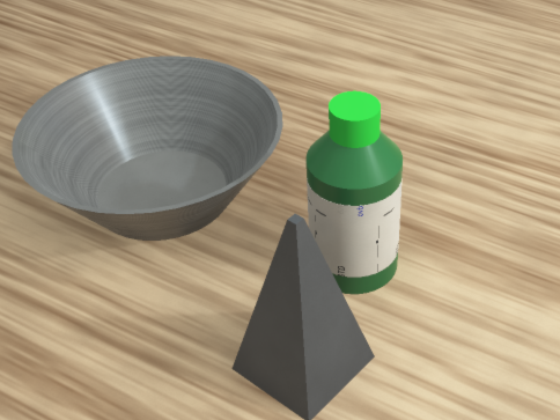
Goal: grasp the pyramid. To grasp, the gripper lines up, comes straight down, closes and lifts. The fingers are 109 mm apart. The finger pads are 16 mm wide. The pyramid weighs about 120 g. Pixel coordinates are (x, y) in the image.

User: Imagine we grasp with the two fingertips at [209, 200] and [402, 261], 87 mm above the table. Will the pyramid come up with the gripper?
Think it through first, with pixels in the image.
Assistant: Way in: clear.
The fingers overlap it by 9 mm from their tips.
They only catch its edge, so the first finger pushes it aside.
Answer: No.
